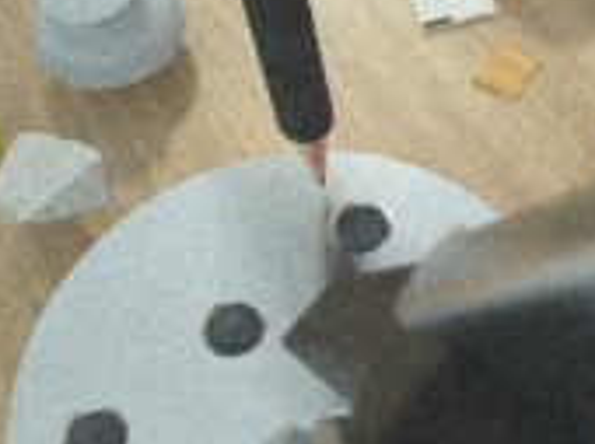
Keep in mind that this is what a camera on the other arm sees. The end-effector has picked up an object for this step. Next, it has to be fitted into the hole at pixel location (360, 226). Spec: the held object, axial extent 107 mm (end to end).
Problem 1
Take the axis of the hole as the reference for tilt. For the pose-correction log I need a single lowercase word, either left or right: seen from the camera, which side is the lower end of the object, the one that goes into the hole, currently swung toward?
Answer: left
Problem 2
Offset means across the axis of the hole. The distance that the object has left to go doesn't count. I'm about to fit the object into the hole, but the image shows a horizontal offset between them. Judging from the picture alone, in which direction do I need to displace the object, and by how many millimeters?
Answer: Right, 6.5 mm.
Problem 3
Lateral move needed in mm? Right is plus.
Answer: 6.5 mm
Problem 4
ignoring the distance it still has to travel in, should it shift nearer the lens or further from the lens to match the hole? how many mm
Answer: nearer the lens, 13.4 mm
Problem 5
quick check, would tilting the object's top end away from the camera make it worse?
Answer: yes
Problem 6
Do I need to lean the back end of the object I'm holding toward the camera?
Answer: Yes.
